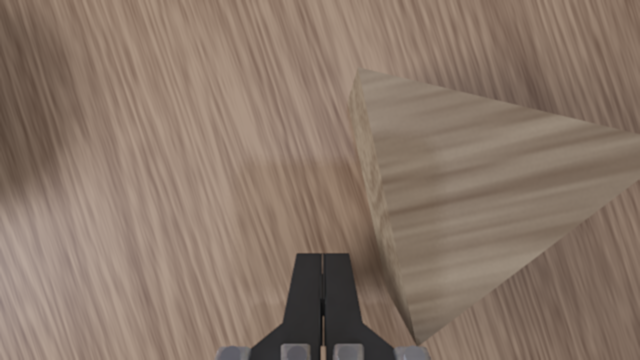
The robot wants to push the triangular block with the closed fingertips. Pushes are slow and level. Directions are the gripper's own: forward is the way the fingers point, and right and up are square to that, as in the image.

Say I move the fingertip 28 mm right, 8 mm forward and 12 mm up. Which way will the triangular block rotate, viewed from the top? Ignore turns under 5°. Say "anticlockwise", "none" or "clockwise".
anticlockwise

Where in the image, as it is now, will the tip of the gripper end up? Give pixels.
(406, 234)

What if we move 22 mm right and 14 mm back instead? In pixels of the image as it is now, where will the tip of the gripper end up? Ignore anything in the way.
(396, 313)
